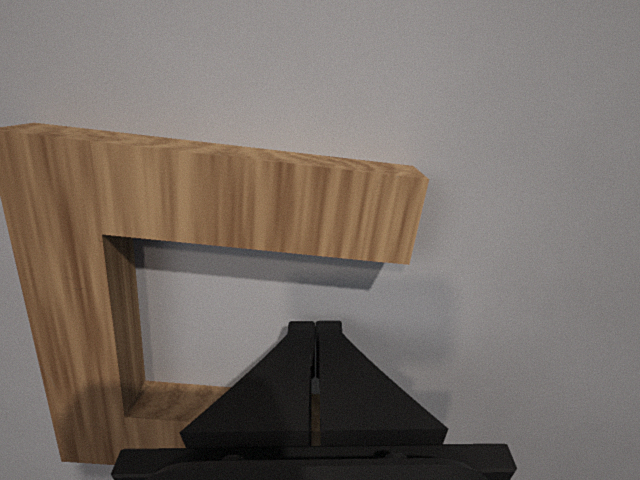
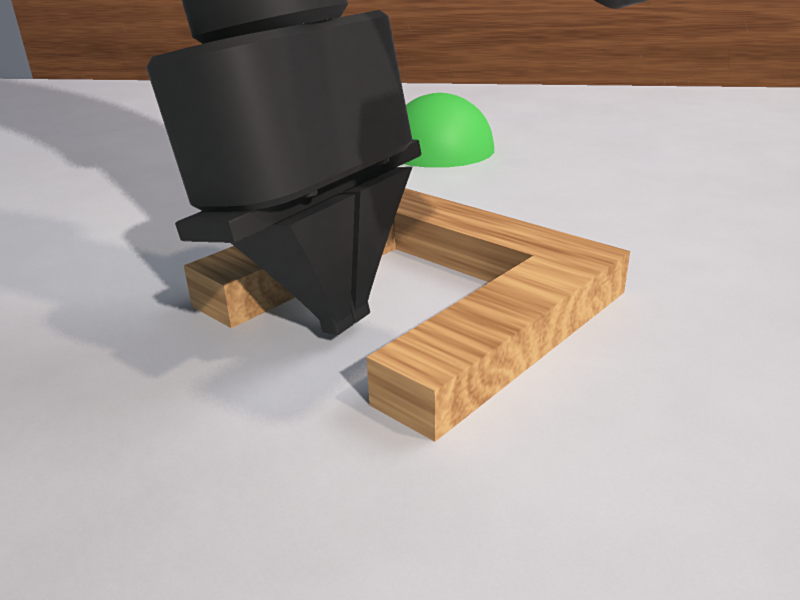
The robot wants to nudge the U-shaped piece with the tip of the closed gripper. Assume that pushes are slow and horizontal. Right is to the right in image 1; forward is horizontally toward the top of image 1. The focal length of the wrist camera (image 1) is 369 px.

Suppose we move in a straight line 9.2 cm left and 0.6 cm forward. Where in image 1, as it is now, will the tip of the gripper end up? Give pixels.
(40, 313)

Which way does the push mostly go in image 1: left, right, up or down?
left

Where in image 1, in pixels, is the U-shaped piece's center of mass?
(189, 325)

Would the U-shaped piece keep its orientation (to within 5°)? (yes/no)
yes
